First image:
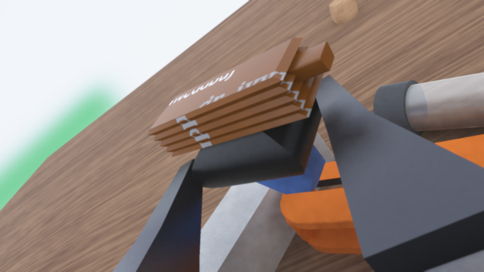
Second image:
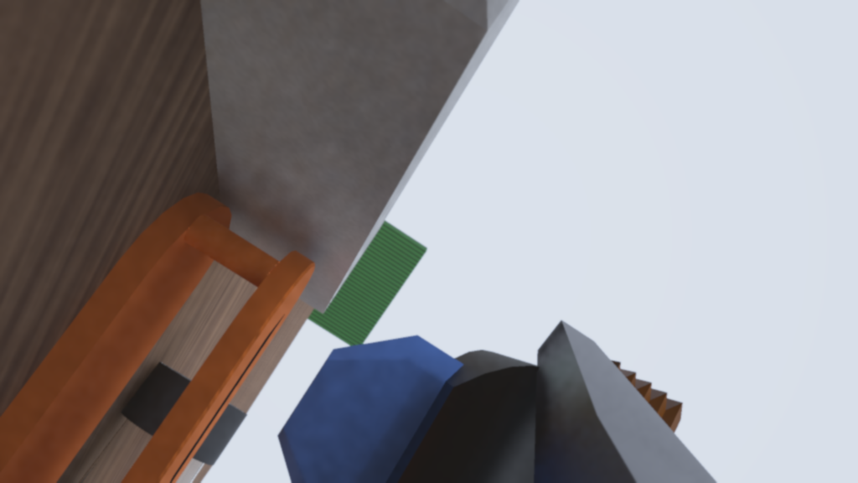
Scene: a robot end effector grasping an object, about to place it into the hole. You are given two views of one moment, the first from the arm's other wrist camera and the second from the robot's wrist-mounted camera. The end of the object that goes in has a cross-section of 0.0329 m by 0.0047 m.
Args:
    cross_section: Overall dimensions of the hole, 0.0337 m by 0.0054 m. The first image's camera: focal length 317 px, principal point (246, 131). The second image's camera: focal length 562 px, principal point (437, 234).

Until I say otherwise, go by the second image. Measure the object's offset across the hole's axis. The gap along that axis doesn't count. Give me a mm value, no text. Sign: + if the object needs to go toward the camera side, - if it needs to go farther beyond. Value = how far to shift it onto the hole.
-11.7
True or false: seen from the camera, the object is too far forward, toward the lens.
True
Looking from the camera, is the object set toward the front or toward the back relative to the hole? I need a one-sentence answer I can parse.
It is set toward the front.
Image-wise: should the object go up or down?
Down
